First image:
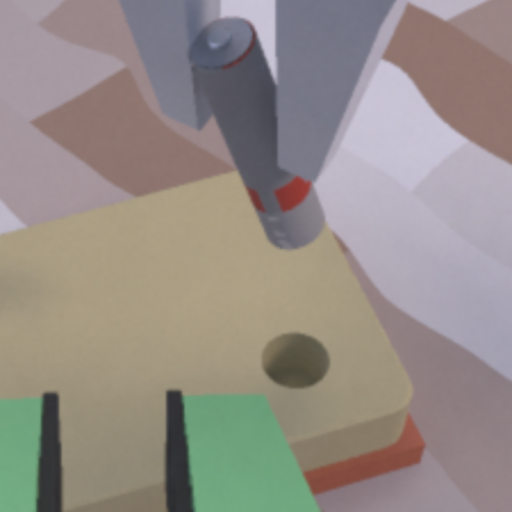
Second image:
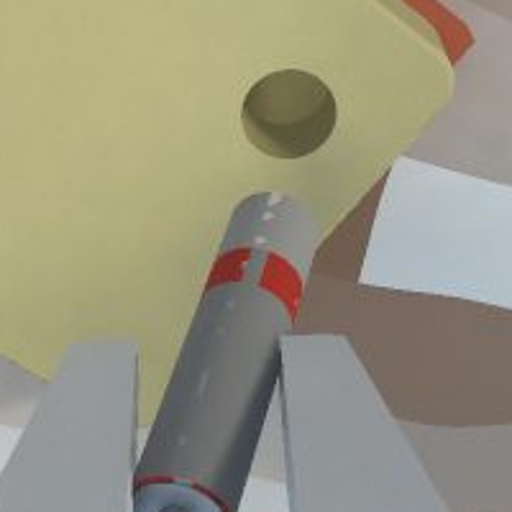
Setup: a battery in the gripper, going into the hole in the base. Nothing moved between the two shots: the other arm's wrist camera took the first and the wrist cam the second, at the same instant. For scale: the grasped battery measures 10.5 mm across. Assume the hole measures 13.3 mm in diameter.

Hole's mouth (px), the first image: (295, 360)
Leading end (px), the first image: (295, 226)
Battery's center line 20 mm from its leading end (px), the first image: (264, 150)
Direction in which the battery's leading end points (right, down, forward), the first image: [0.36, 0.46, 0.81]
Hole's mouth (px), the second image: (288, 115)
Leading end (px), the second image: (275, 226)
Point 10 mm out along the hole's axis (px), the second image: (293, 145)
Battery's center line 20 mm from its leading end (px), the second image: (236, 343)
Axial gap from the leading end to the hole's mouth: 3.5 cm
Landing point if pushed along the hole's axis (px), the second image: (260, 107)
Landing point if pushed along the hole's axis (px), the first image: (281, 347)
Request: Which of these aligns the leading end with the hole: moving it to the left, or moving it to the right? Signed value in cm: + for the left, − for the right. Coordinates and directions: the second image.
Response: -0.4
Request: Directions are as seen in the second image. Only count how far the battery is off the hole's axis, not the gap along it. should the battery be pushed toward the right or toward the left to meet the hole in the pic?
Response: toward the right
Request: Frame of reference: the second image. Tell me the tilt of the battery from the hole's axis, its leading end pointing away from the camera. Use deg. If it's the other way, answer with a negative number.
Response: -9
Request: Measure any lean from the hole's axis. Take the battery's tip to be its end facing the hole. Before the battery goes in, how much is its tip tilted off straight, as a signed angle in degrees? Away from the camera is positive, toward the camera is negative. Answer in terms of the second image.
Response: -9°
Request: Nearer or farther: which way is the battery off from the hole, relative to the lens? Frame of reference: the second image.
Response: Nearer
